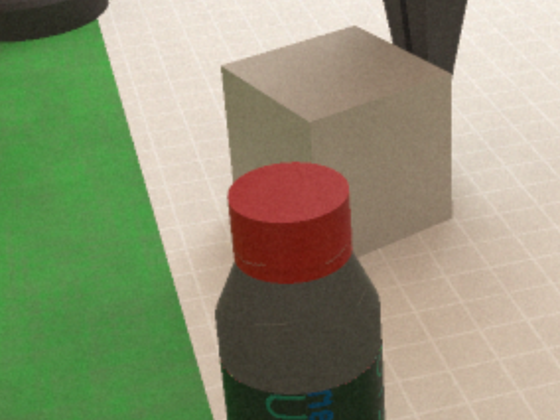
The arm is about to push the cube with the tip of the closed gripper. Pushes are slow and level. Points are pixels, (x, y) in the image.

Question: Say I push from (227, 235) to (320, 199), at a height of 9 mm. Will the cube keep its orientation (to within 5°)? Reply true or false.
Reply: true
